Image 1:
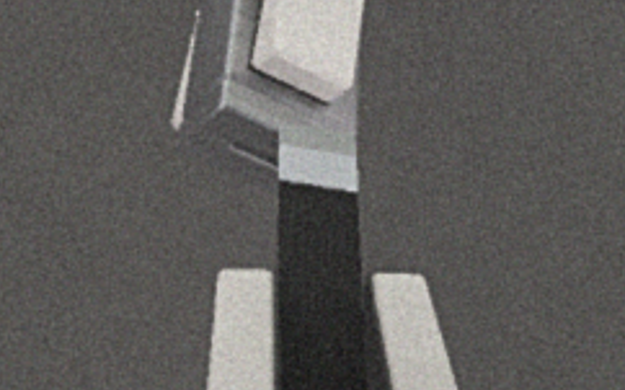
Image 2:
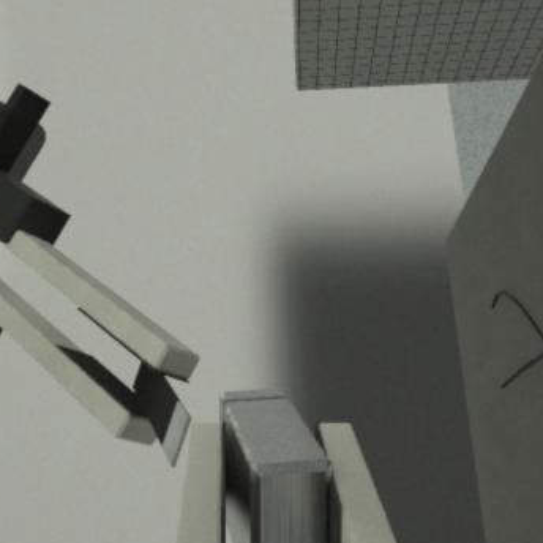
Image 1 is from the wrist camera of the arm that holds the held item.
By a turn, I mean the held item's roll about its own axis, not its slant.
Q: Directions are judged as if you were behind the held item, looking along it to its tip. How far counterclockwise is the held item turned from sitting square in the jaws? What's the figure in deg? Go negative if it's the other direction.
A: -11
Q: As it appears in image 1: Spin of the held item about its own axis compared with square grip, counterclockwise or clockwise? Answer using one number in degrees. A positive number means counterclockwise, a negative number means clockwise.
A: -11
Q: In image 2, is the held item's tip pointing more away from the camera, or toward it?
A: toward
